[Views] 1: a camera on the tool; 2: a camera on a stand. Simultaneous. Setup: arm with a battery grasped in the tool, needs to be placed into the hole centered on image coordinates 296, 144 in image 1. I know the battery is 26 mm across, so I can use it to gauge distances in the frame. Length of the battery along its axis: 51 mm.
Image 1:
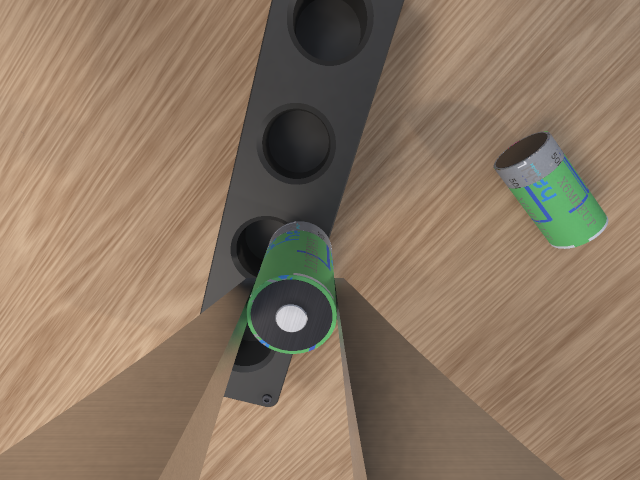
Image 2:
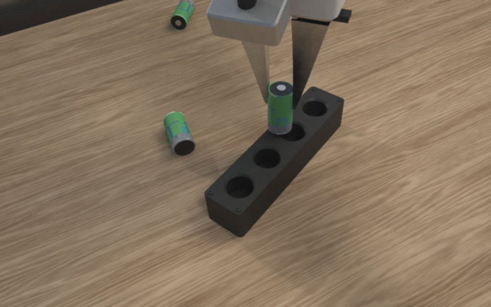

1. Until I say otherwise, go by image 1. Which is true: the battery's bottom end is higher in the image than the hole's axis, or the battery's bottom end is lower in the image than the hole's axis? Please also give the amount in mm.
42 mm lower

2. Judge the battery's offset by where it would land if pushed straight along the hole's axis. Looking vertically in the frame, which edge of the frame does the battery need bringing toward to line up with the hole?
The top edge

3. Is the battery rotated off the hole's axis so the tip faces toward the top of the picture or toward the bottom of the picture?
up
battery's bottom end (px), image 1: (300, 251)
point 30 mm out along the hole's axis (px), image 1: (291, 149)
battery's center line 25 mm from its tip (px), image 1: (296, 278)
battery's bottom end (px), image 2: (279, 126)
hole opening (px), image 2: (267, 156)
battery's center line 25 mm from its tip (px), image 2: (280, 108)
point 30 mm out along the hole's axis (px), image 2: (266, 136)
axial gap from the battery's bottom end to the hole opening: 3 mm
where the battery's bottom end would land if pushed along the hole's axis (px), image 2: (279, 128)
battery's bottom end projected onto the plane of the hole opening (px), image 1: (300, 248)
